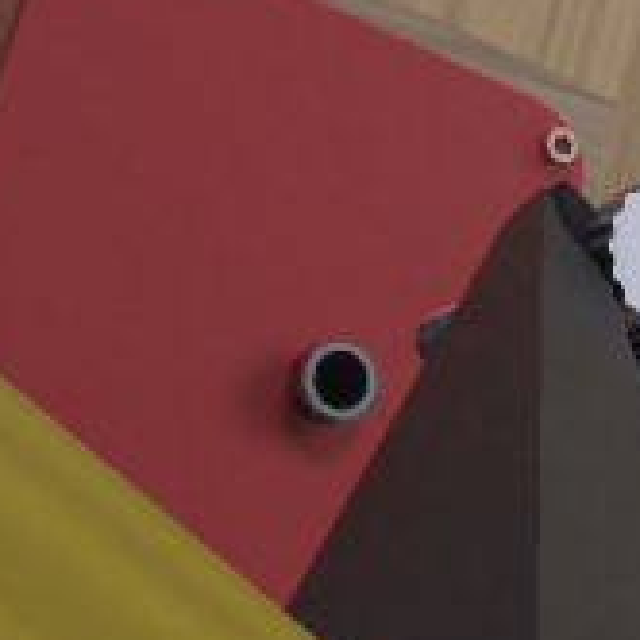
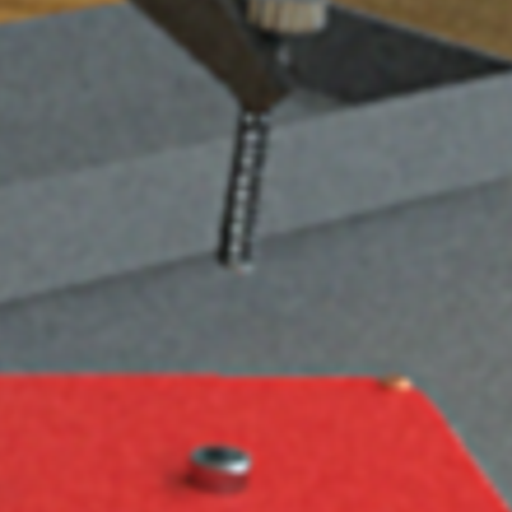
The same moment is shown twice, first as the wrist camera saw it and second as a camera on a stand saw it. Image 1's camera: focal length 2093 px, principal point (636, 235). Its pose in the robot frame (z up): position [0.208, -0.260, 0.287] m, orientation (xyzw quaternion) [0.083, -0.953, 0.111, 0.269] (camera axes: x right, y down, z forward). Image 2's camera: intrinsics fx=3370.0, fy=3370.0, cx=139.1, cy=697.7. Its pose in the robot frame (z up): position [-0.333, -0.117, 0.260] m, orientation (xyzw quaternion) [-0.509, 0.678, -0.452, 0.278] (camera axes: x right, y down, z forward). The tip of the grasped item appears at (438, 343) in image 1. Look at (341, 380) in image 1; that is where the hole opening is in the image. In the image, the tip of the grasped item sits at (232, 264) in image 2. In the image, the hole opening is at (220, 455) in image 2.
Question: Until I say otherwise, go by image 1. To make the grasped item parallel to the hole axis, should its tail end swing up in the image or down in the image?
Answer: down

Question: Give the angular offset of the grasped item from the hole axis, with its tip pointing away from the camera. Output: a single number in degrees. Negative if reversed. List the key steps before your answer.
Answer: If it were straight, the grasped item would be seen about 28° from end-on
It's seen about 31° from end-on
Its tail end leans 31 - 28 = 3° farther from the camera, so its tip points closer to the camera
So: -3

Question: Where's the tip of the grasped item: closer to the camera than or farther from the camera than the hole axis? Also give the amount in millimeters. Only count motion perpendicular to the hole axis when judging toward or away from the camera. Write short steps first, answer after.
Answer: Image 1: tip at (438, 343), hole at (341, 380)
Image 2: tip at (232, 264), hole at (220, 455)
Let g be the gap along the axis, d the offset away from image 1's camera, and s the offset downward in image 1
s ≈ -1.1 mm
In image 1 it looks 10.5 mm out along the axis: 0.42 g + 0.91 d = 10.5
In image 2 it looks 28.7 mm out along the axis: 0.93 g - 0.25 d - 0.27 s = 28.7
Solving: g = 29.9 mm, d = -2.3 mm
So: closer, 2.3 mm

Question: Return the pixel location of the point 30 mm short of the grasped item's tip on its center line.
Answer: (599, 285)

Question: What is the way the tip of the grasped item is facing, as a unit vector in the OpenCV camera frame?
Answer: [-0.56, 0.21, 0.80]

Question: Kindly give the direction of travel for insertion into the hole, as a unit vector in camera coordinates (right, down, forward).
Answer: [-0.53, 0.17, 0.83]

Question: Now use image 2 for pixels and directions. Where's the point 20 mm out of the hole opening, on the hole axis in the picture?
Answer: (232, 332)

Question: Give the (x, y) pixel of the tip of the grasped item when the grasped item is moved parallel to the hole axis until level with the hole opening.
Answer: (214, 448)

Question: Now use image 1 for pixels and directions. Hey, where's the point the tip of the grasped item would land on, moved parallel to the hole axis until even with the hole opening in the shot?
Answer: (320, 375)

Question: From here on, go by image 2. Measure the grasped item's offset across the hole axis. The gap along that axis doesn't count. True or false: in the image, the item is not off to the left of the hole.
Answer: False

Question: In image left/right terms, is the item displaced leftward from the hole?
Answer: Yes
